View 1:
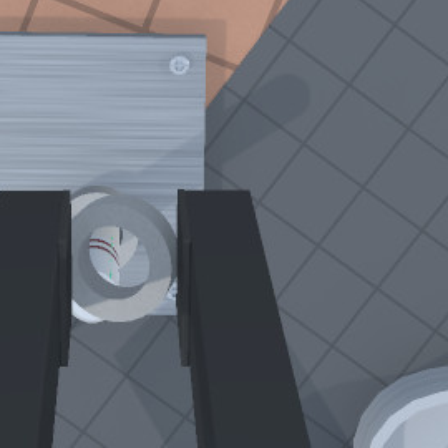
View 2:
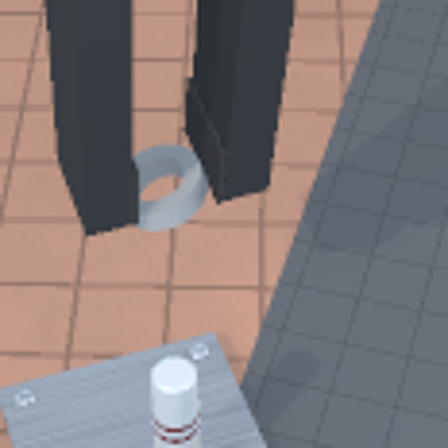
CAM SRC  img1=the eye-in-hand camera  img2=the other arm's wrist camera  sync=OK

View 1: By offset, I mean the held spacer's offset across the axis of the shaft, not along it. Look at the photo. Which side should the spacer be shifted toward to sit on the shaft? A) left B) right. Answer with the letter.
A
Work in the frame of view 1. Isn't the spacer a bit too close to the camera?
Yes
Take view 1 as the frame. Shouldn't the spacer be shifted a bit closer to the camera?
No
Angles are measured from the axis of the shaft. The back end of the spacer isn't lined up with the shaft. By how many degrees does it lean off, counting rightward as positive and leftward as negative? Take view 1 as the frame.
-16°
